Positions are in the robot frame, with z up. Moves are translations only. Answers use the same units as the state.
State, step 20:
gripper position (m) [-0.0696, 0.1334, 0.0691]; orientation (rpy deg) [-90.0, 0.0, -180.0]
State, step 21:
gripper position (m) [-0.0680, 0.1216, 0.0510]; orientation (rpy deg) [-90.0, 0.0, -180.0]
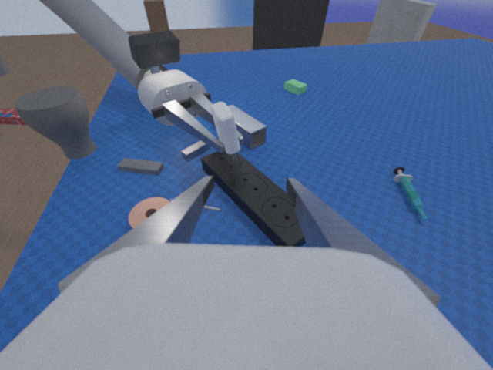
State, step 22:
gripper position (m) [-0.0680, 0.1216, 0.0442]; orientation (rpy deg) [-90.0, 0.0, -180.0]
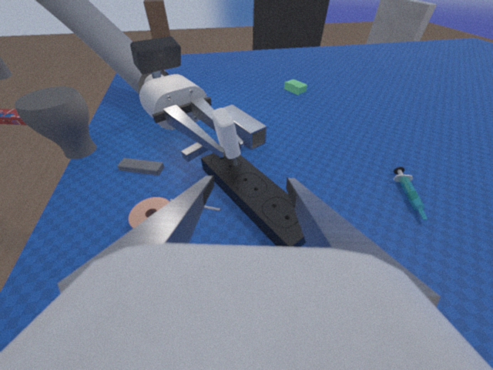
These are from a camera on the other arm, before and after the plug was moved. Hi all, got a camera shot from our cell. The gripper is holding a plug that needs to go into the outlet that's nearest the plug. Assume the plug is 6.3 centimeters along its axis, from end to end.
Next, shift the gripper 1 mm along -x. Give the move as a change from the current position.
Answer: [-0.0010, 0.0000, 0.0000]
